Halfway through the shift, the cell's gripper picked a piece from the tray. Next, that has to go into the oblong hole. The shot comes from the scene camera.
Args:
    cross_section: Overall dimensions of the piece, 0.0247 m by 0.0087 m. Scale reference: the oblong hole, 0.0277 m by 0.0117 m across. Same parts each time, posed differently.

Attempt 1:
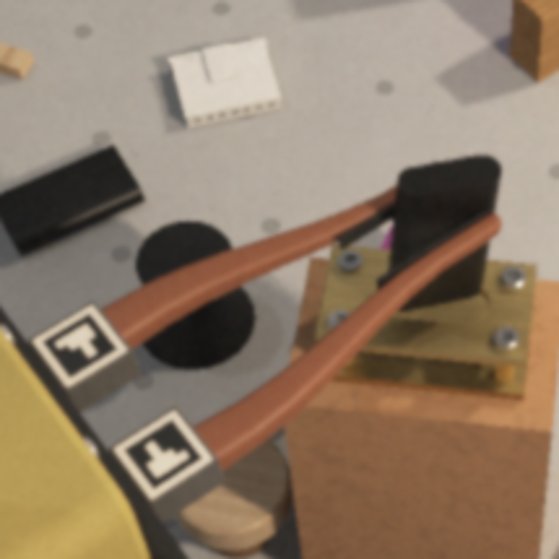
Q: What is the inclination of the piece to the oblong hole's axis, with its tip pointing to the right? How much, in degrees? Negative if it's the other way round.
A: -5
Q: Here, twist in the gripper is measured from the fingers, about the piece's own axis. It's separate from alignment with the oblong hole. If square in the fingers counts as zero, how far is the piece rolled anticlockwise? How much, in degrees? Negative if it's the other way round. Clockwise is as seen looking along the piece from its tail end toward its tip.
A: -19
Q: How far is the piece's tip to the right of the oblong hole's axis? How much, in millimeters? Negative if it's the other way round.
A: +0.1

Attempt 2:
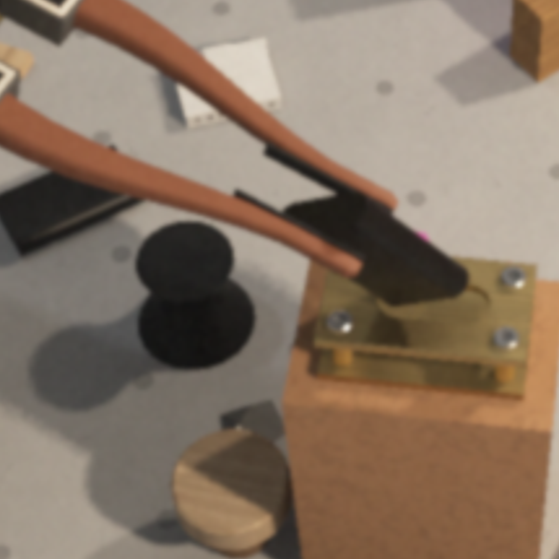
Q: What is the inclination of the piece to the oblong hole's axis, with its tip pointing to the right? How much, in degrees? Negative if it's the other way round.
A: +32
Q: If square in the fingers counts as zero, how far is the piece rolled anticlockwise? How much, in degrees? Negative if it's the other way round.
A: +8
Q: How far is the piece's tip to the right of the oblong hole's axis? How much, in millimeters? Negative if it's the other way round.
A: -1.9

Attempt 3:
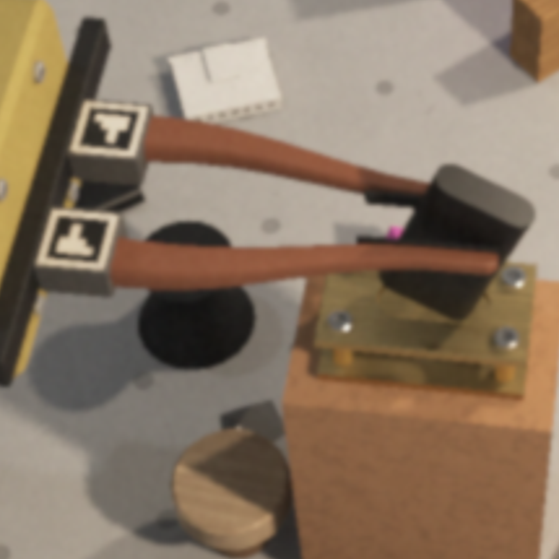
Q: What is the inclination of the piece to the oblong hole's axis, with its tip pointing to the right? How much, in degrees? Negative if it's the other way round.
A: -19
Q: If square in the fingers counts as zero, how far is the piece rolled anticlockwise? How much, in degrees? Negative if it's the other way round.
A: -11
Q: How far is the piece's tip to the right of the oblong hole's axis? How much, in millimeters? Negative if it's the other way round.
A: -2.1

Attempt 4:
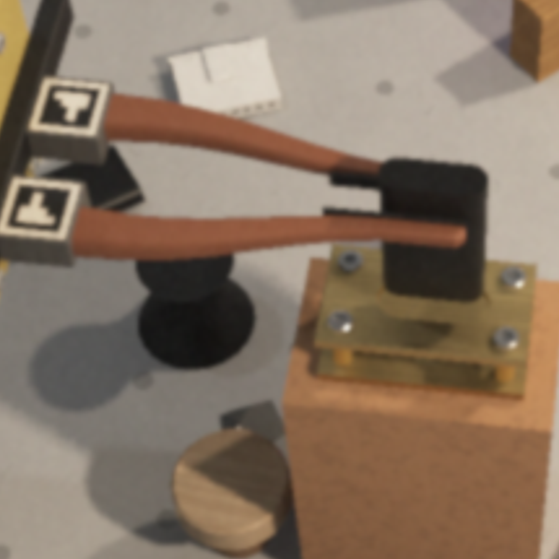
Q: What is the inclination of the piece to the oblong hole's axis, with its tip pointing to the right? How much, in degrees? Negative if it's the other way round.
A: 0
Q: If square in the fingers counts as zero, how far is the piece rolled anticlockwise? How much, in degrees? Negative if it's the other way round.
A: 0
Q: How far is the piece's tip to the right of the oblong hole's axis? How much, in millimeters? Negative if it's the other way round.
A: 0.0

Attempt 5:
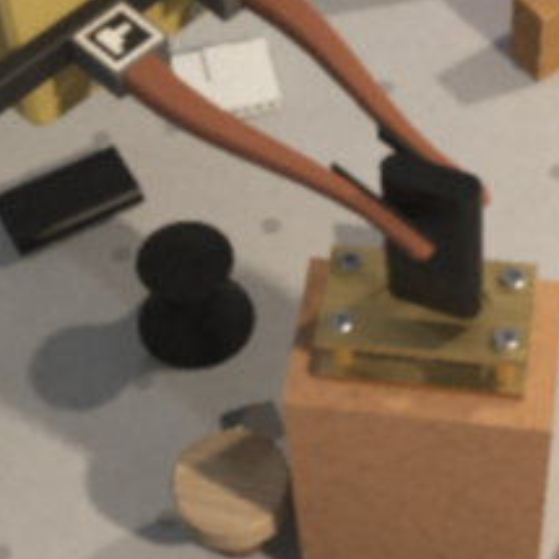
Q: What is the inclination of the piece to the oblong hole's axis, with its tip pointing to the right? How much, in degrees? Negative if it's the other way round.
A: +1
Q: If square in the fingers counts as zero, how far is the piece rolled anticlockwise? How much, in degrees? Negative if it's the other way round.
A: +20
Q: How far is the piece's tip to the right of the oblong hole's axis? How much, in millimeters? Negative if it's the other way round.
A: +0.2

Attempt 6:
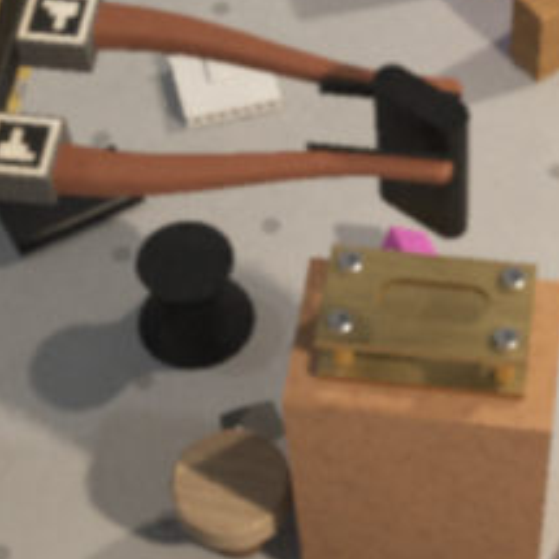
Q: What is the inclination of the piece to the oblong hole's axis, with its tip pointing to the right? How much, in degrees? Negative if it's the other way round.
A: 0
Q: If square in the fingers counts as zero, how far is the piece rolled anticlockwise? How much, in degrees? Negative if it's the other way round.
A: -30
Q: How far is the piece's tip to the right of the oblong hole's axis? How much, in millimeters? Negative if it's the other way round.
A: -2.4

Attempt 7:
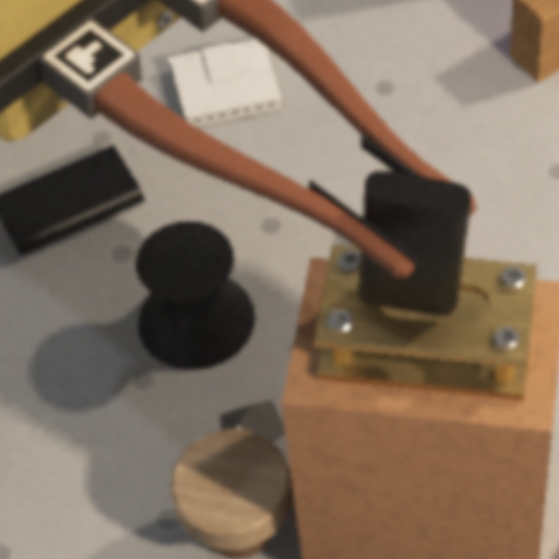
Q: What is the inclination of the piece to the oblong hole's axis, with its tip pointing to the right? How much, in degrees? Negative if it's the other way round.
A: -4
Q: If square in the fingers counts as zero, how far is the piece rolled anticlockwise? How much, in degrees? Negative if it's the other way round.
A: +31
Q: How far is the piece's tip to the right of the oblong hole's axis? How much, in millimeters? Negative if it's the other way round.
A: -6.3

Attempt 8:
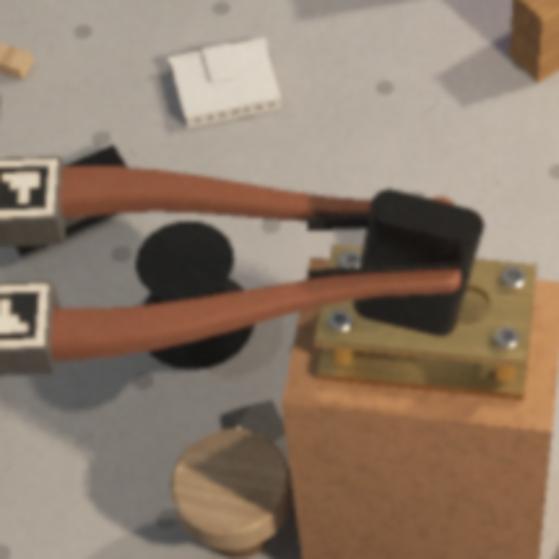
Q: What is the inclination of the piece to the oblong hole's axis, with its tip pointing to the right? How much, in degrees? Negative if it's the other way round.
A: -7
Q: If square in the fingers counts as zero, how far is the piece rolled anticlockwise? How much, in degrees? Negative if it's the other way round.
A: -14
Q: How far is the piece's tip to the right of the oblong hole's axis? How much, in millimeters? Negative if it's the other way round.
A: -6.9
